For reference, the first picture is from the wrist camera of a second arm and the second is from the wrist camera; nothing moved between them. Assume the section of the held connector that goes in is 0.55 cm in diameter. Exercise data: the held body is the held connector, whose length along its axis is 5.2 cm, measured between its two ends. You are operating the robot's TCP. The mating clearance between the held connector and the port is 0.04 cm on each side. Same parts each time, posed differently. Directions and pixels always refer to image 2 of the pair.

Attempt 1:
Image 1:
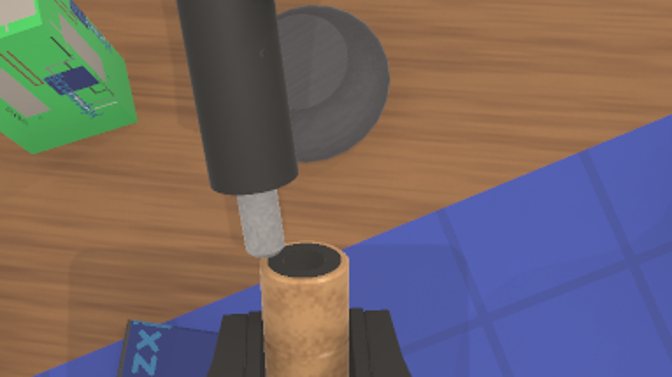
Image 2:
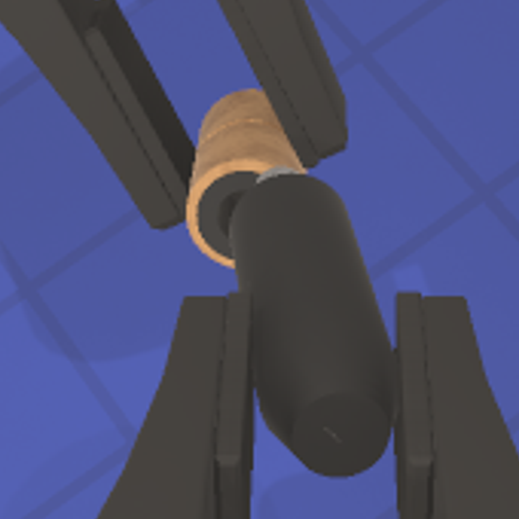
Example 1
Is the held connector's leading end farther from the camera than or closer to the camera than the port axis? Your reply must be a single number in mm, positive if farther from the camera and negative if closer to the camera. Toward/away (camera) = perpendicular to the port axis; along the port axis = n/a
-4.8
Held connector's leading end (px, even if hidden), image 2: (279, 187)
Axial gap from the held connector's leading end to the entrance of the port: 2.7 mm

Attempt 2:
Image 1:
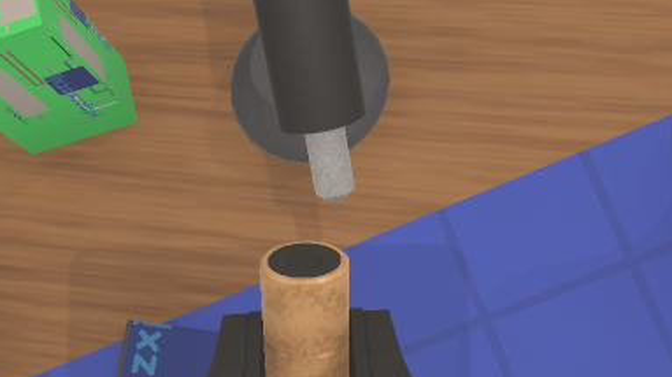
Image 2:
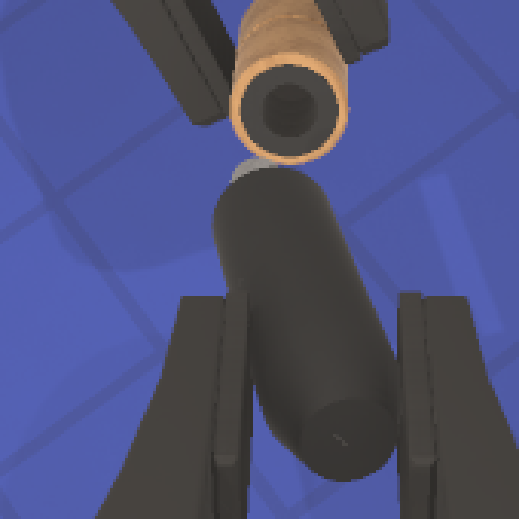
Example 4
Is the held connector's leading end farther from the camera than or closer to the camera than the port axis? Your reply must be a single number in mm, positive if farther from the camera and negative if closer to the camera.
4.1
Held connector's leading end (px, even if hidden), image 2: (256, 178)
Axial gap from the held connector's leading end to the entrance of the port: 9.0 mm

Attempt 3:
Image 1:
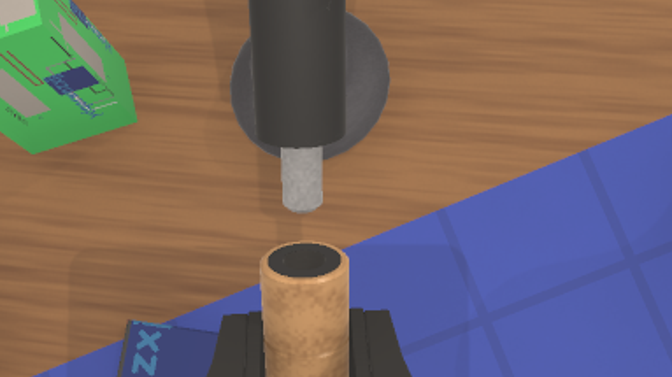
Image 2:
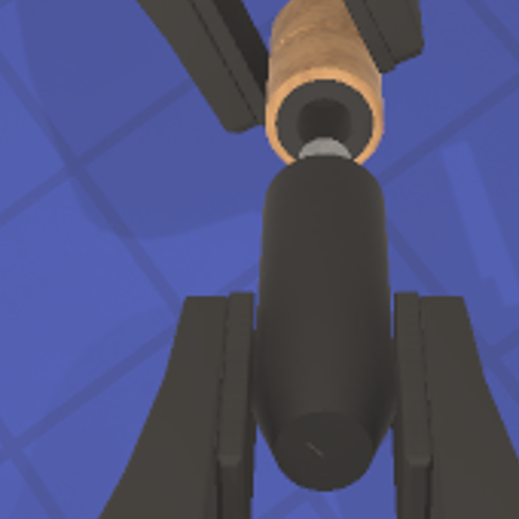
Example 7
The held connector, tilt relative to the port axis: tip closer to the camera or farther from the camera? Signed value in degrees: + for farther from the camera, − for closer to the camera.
0
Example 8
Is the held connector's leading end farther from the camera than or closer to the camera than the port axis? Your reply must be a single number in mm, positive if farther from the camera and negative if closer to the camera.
0.0
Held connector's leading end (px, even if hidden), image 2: (324, 158)
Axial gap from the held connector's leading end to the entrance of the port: 8.3 mm
